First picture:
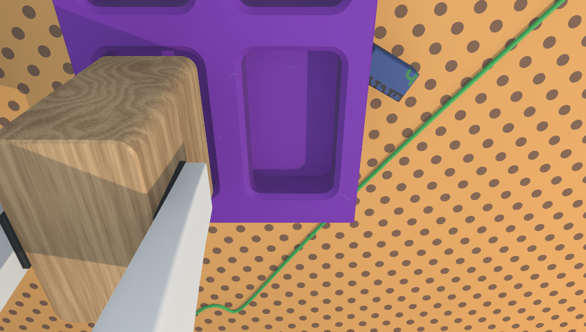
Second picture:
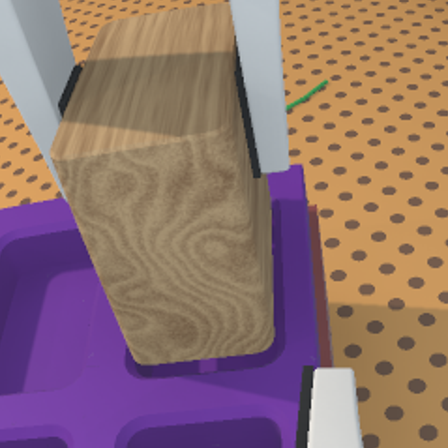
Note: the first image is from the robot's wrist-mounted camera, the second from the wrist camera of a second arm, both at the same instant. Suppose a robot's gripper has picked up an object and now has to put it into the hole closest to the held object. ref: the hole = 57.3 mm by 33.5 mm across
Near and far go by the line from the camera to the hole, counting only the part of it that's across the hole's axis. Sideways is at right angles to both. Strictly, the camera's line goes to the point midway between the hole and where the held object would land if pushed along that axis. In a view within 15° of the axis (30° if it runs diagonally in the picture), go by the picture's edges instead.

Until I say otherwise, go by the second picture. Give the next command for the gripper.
It's lined up and straight, so push it straight in.
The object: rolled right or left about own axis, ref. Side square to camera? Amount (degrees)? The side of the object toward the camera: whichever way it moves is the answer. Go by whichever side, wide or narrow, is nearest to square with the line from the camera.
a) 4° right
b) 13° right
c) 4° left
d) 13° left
d
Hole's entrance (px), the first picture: (161, 132)
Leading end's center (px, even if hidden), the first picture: (160, 134)
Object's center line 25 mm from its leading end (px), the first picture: (136, 172)
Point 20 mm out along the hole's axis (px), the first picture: (143, 160)
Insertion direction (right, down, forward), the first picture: [0.00, -0.53, 0.85]
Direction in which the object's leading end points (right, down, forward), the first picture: [0.00, -0.53, 0.85]
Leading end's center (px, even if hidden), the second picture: (206, 271)
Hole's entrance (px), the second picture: (207, 275)
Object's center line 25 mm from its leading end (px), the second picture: (185, 192)
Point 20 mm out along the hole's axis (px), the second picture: (190, 214)
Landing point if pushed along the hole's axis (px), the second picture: (207, 275)
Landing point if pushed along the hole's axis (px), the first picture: (161, 132)
